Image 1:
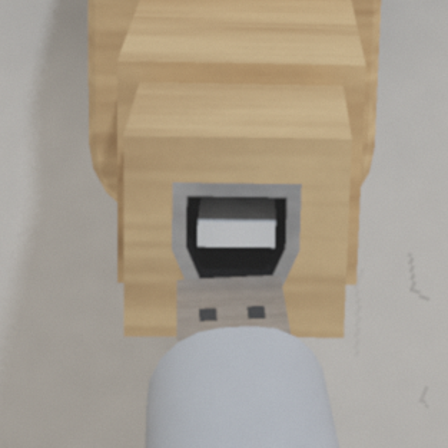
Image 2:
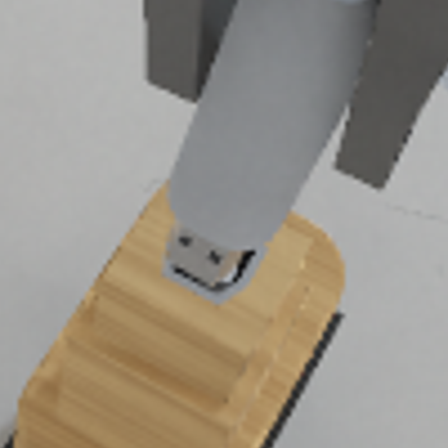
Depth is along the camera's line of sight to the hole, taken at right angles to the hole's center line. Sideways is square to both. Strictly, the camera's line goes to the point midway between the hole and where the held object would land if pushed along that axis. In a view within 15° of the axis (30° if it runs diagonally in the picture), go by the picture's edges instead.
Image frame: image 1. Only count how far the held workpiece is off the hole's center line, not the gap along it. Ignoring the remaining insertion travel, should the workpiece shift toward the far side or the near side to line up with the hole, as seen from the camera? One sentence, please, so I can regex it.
It should shift toward the near side.
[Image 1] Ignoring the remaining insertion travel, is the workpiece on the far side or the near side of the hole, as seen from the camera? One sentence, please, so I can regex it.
It is on the far side.
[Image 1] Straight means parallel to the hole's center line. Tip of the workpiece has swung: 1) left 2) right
1
